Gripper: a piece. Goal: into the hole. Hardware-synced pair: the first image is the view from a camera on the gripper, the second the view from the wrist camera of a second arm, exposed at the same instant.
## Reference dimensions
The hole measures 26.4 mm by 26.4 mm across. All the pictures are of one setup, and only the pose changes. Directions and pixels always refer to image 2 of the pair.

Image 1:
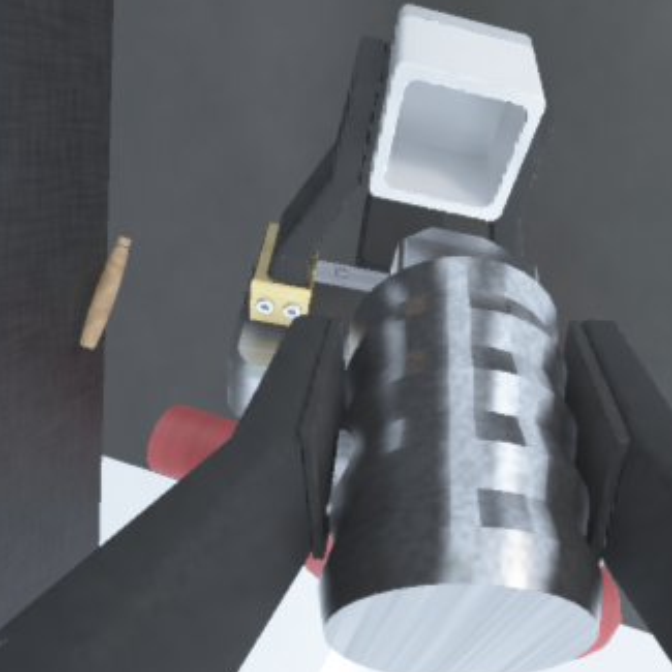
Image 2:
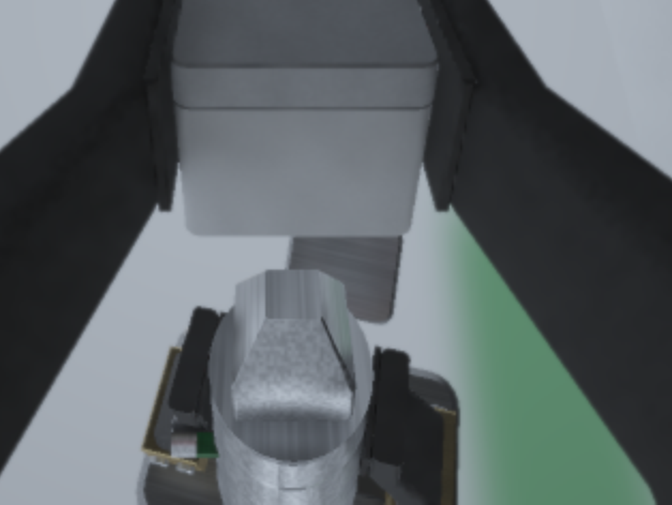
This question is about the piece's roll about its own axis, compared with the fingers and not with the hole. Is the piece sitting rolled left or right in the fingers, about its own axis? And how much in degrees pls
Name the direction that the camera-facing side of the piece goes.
13° right
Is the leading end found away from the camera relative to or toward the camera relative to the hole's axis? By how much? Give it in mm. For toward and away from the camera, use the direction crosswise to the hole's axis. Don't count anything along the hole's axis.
1.0 mm toward
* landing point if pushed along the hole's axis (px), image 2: [298, 159]

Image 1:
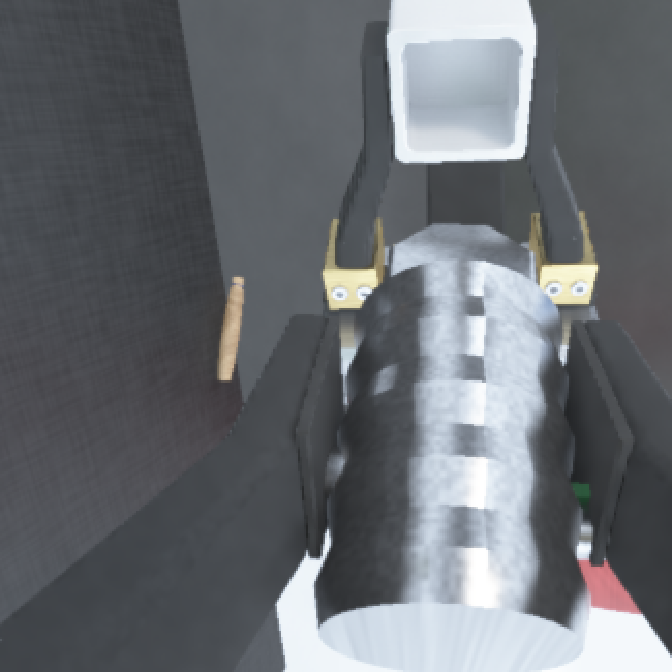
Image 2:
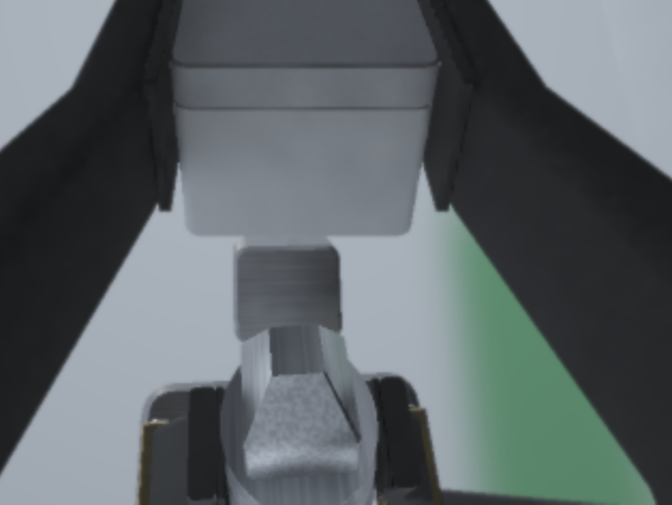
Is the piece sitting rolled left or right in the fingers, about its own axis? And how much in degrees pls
0°
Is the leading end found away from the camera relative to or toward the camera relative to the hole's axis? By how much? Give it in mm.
2.4 mm toward
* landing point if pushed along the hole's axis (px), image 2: [304, 165]

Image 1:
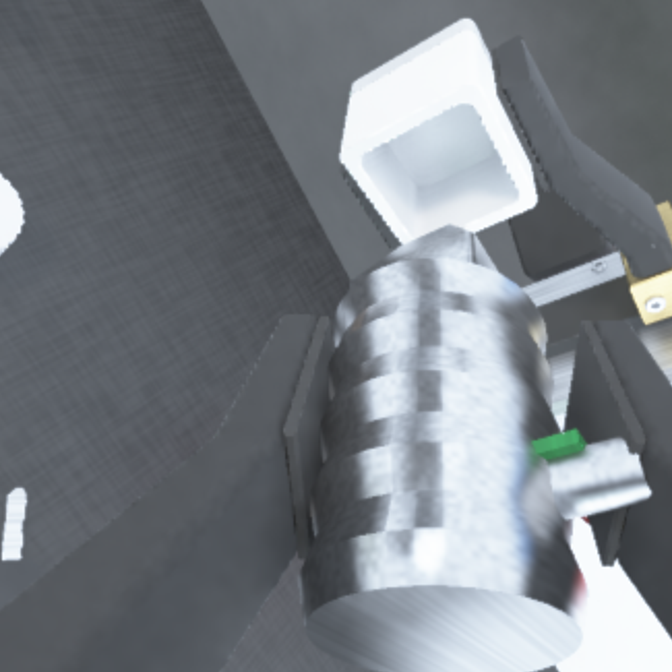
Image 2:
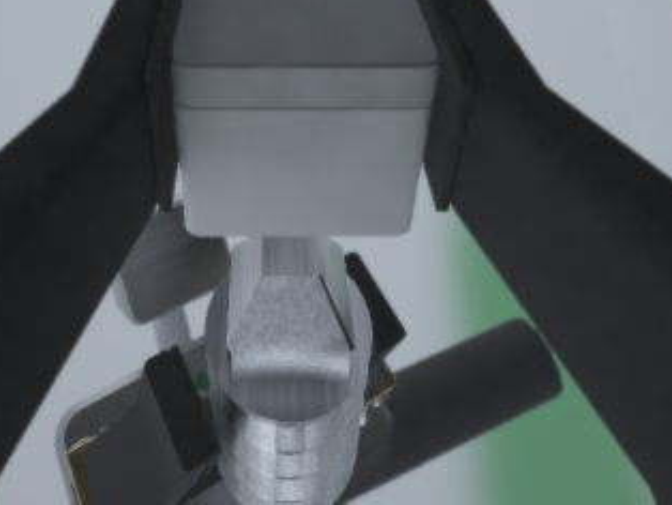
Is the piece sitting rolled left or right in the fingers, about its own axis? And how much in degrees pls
30° left
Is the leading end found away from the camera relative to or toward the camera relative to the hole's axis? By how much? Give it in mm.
1.3 mm away
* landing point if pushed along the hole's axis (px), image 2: [293, 148]
